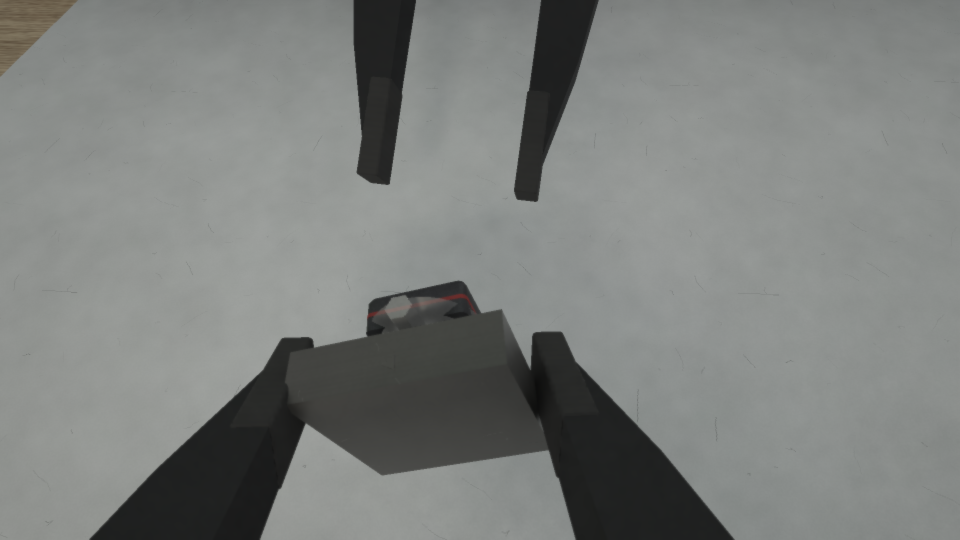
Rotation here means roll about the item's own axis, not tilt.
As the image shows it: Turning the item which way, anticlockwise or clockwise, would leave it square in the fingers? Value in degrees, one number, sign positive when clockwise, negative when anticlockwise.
18
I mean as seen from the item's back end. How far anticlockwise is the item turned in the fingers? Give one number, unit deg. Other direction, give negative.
18
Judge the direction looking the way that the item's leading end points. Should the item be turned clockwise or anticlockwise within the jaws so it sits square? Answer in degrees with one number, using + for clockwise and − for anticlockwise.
18
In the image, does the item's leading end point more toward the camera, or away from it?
Away
